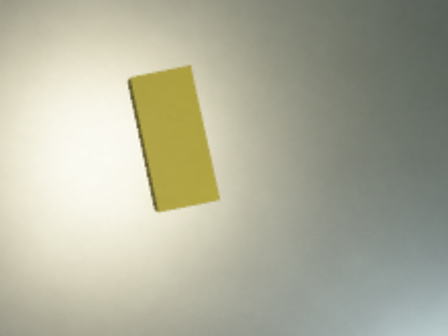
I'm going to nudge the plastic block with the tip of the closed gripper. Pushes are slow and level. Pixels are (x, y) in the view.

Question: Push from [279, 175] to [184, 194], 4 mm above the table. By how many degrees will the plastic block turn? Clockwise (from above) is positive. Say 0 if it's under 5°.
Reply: 24

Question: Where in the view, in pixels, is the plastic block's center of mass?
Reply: [172, 138]

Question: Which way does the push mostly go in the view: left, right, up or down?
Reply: left
